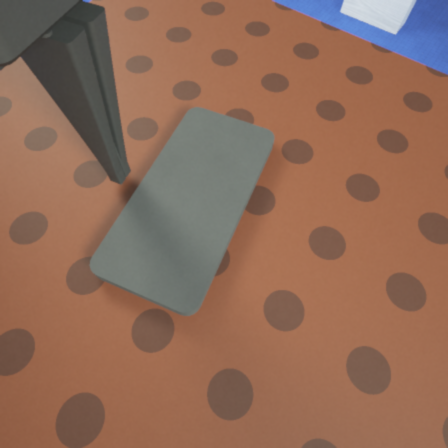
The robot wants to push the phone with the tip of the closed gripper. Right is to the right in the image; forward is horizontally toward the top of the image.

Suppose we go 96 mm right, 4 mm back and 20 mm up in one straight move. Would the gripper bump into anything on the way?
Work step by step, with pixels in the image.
Path of the gripper's tip: (120, 175) to (256, 164)
Height above the table: 4 mm to 24 mm
After 15 mm, a finger hits the phone at (141, 181).
Answer: Yes
